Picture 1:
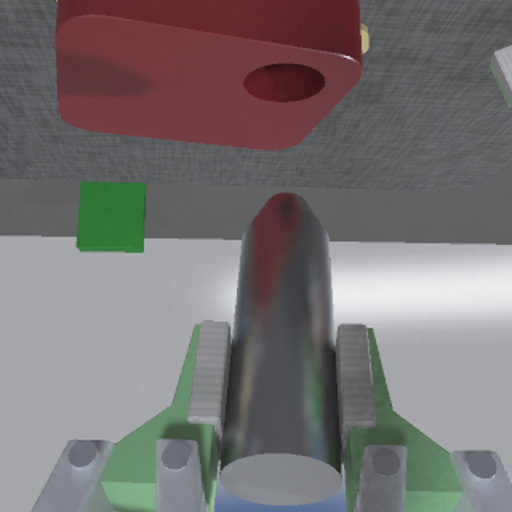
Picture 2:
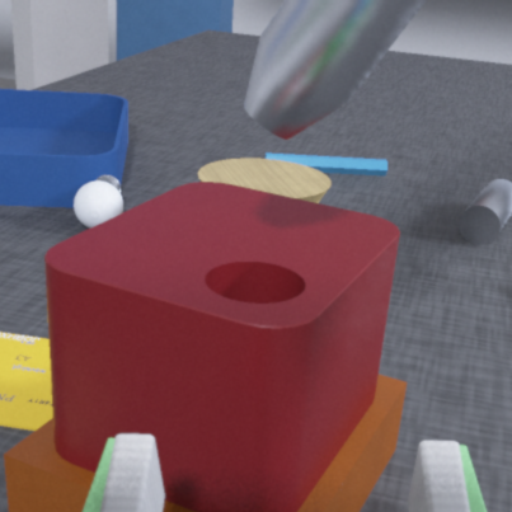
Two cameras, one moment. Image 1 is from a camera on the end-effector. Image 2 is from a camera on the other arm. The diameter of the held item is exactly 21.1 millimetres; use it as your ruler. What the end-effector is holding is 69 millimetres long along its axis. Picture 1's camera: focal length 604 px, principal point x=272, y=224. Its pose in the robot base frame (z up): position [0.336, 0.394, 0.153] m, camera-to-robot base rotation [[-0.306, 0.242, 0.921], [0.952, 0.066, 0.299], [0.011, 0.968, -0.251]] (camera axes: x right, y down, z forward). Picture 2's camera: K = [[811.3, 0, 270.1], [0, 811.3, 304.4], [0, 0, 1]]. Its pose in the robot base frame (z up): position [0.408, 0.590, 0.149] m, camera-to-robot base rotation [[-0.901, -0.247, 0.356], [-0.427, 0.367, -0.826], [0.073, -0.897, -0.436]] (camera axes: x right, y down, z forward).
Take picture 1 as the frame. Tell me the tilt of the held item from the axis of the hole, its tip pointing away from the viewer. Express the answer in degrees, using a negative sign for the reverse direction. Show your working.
If it were straight, the held item would be seen about 74° from end-on
It's seen about 43° from end-on
Its tail end leans 74 - 43 = 31° toward the viewer, so its tip points away from the viewer
Answer: +31

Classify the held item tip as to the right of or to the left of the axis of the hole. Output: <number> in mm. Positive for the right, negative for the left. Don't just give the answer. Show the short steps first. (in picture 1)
Tip at x=286, y=209, hole at x=284, y=83
Gap along the axis ≈ 34.9 mm
Pushed straight in, it lands at x=284, y=83
Its miss has a component of 0.0 px to the right
Scale that way ≈ 3.72 px/mm
Offset = 0.0 / 3.72 = 0.0 mm
Answer: 0.0
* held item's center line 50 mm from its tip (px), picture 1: x=282, y=382
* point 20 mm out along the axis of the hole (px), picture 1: x=285, y=153
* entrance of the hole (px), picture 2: x=255, y=281
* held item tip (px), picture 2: x=266, y=121
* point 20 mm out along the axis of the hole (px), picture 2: x=261, y=193
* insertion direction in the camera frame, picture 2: [-0.07, 0.90, 0.44]
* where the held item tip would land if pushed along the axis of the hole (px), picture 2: x=255, y=281

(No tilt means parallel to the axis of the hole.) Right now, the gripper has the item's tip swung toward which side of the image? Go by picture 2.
Left

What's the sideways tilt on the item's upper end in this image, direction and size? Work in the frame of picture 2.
Right, 32°
